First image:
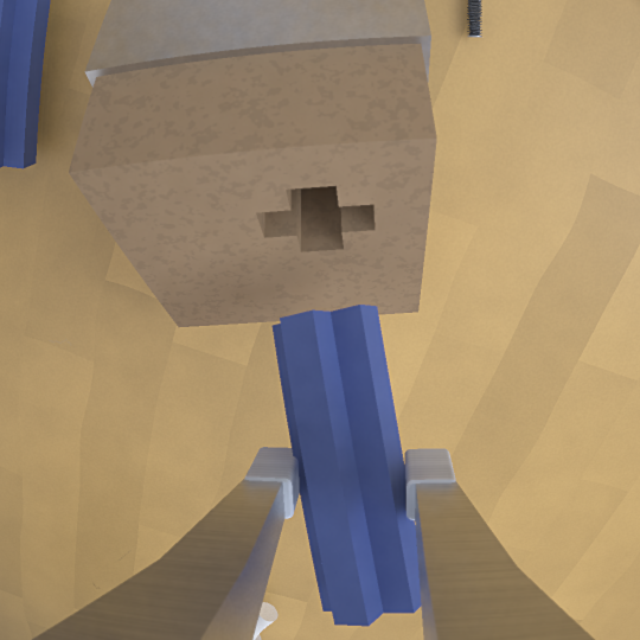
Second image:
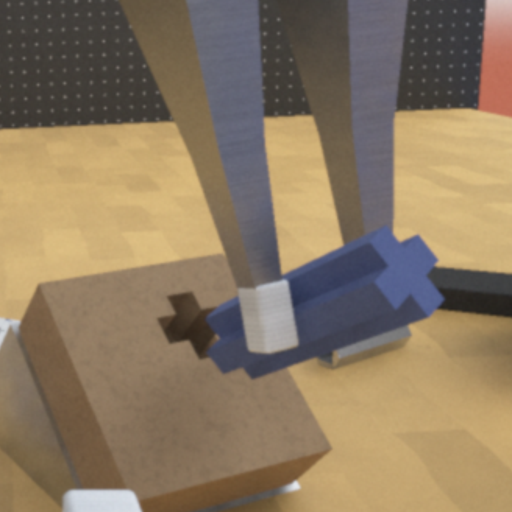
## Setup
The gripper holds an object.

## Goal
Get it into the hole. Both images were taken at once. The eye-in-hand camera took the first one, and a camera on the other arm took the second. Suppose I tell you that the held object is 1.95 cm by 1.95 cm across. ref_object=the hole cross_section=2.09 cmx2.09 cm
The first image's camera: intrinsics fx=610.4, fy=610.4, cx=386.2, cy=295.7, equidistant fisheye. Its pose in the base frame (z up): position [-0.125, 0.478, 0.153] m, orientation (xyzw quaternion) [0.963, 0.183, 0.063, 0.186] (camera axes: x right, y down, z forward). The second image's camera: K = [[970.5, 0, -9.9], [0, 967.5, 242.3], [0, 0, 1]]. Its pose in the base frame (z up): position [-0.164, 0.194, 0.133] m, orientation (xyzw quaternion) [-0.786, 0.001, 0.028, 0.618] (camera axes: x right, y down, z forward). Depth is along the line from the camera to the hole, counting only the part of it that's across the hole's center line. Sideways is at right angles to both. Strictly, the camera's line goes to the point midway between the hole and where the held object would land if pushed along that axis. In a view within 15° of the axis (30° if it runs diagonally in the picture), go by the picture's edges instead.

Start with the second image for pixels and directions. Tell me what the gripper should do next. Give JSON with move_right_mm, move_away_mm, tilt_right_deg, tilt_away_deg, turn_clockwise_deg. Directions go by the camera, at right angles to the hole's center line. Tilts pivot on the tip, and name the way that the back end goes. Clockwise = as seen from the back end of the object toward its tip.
{"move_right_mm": -11.0, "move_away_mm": 7.5, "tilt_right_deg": -18, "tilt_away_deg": 5, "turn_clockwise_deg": 27}
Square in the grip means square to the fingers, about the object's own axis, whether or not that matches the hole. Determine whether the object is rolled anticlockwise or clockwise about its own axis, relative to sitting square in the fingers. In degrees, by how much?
25° anticlockwise
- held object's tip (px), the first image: [323, 315]
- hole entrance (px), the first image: [317, 221]
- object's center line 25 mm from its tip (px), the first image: [345, 446]
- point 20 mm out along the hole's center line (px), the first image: [319, 323]
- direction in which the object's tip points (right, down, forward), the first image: [-0.17, -0.97, 0.14]
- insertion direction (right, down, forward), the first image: [-0.07, -0.90, 0.44]
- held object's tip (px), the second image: [236, 341]
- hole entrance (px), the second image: [195, 324]
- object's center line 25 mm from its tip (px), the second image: [301, 314]
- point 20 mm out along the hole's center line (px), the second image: [225, 283]
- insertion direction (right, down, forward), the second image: [-0.22, 0.60, 0.77]
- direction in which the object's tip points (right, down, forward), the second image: [-0.40, 0.34, 0.85]
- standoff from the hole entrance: 12.7 mm
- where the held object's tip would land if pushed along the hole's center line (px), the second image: [216, 366]
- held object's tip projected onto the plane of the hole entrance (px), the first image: [322, 258]
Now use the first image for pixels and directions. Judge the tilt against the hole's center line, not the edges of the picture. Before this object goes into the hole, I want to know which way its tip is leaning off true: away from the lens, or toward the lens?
Toward the lens
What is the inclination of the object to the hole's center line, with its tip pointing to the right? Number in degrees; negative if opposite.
-7
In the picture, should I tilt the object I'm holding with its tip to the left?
No
